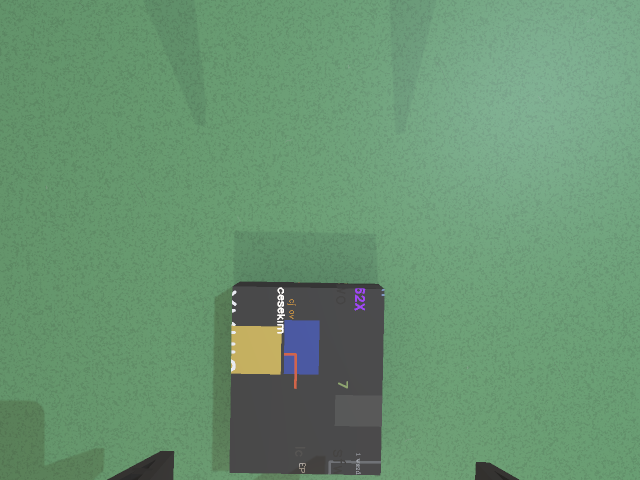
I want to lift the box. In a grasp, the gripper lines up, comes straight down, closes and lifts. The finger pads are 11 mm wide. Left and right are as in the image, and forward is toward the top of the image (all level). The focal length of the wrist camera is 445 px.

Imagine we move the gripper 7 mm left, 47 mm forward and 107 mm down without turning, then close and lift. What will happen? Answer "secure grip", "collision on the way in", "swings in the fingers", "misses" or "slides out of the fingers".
secure grip
